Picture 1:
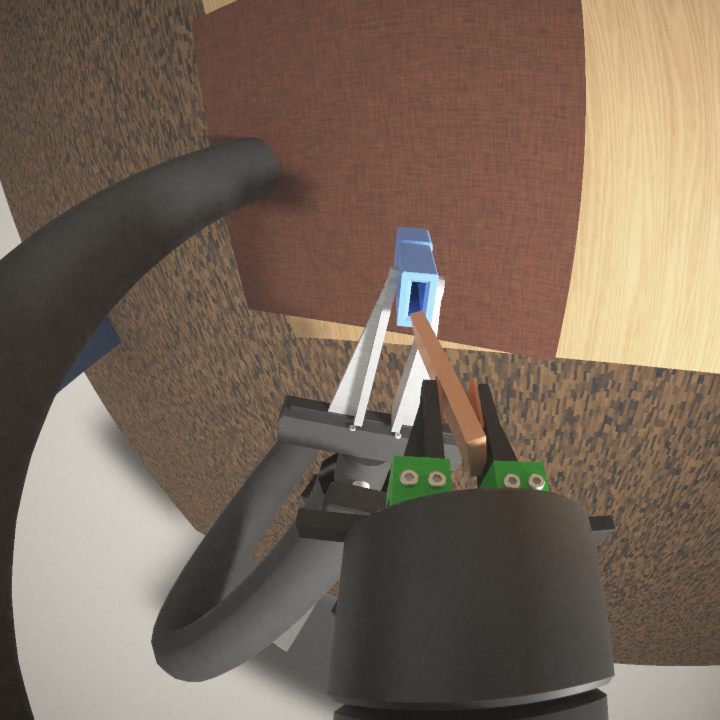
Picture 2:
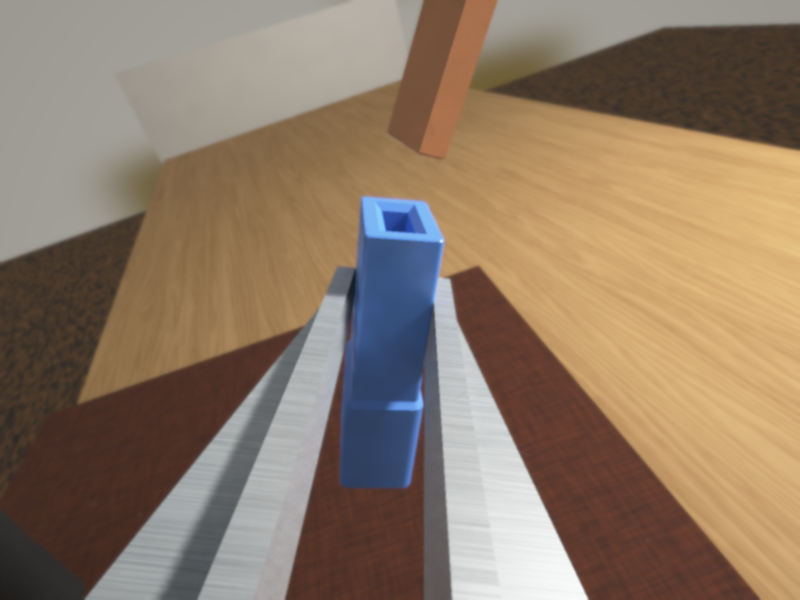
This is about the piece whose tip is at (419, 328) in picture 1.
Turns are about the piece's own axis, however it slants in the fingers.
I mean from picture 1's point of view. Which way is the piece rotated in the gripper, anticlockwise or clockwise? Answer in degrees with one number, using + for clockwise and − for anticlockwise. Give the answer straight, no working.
-17
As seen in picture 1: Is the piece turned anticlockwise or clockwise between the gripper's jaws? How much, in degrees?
17° anticlockwise
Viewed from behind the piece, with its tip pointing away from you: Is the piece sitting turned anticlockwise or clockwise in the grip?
Anticlockwise
